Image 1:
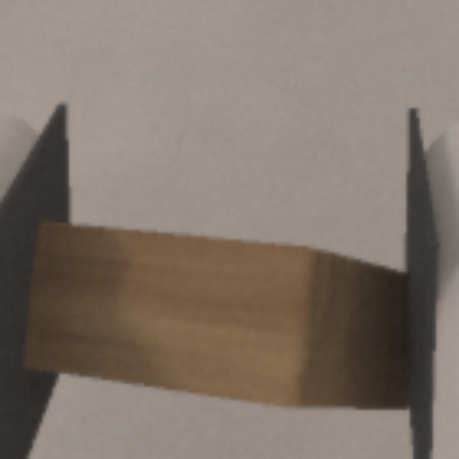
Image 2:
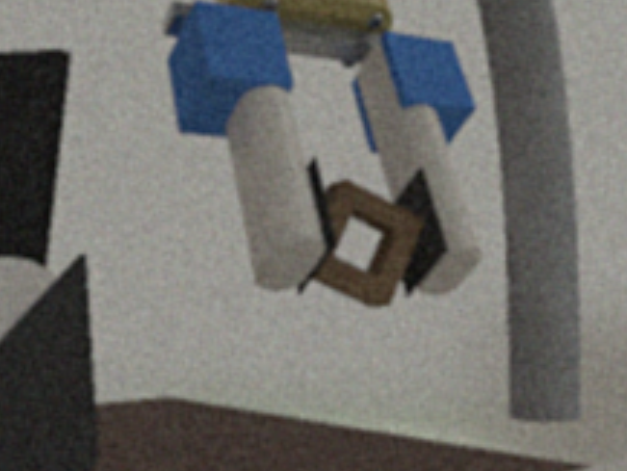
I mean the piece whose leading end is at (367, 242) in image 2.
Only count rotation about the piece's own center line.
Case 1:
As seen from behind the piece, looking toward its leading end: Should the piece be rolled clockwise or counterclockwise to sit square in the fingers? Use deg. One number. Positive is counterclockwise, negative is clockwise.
-23

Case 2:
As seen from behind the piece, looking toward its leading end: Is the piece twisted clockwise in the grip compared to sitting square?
No

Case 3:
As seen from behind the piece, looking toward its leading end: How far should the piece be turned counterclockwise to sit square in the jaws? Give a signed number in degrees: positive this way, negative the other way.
-23

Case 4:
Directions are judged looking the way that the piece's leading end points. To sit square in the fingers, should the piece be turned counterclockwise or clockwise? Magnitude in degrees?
23° clockwise
